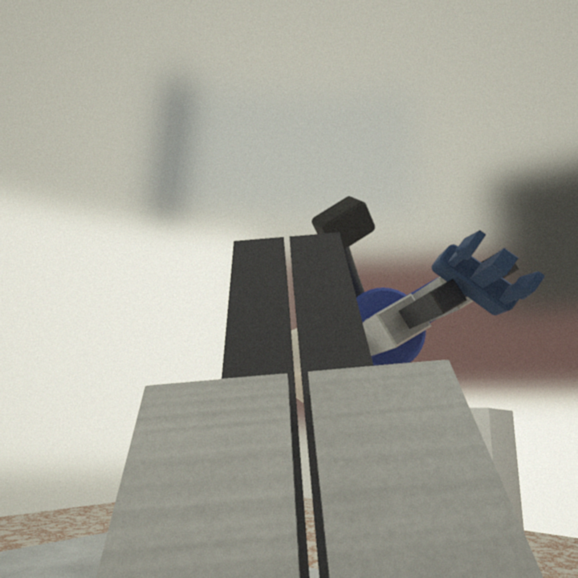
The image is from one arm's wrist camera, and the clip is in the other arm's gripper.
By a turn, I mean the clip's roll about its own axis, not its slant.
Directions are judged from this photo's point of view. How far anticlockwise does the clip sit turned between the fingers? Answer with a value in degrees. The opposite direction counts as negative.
+21.9
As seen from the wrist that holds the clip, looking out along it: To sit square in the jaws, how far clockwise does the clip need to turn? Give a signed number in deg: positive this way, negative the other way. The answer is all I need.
-21.9
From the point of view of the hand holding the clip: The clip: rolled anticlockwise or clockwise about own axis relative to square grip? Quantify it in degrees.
21.9 degrees clockwise
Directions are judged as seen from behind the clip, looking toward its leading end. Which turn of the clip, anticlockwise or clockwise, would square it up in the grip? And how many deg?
21.9 degrees anticlockwise
